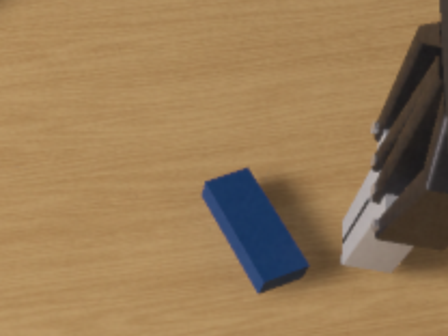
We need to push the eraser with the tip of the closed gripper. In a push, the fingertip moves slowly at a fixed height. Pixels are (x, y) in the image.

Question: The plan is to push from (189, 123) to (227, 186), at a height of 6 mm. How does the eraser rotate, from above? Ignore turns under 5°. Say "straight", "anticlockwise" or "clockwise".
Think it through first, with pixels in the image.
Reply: In the image, it goes mostly down.
The center of mass is at (252, 228).
The push's line passes through the center of mass.
Pushing down, through the center of mass, slides it with almost no turn.
Answer: straight
